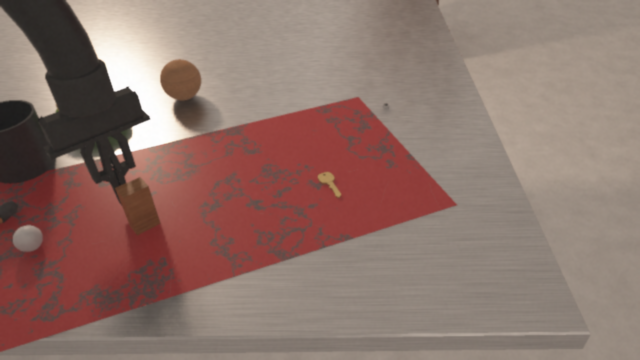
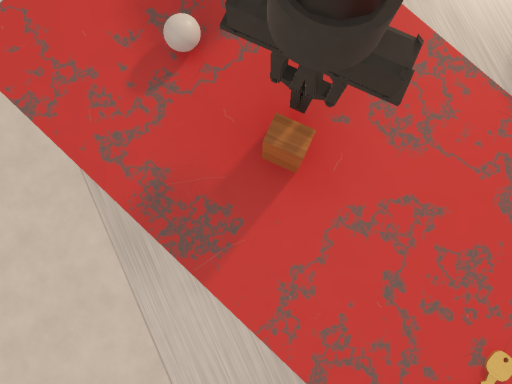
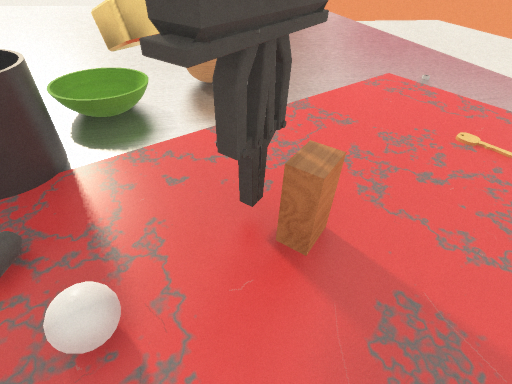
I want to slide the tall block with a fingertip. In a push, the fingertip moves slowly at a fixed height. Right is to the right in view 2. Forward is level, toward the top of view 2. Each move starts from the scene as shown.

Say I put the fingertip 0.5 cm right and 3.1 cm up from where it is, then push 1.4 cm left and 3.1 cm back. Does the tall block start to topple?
Yes.

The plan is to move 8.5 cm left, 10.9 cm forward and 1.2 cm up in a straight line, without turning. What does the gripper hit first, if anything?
Nothing
